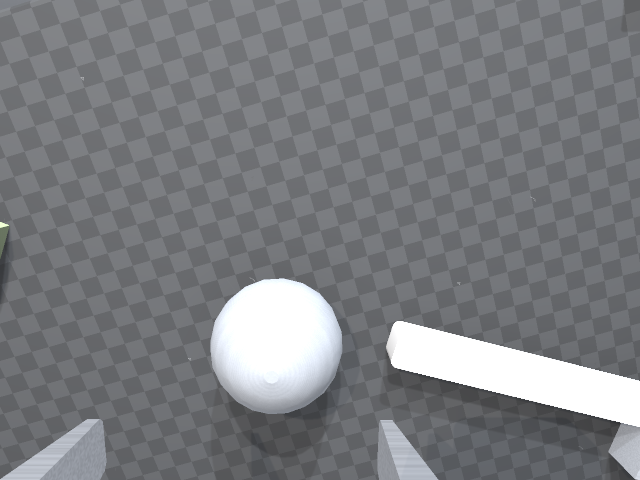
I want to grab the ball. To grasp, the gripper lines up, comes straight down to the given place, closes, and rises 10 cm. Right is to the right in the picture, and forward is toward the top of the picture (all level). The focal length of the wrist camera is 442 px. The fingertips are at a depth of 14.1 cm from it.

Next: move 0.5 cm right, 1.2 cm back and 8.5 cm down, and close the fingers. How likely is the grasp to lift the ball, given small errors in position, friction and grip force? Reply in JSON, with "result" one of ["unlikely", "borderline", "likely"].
{"result": "borderline"}
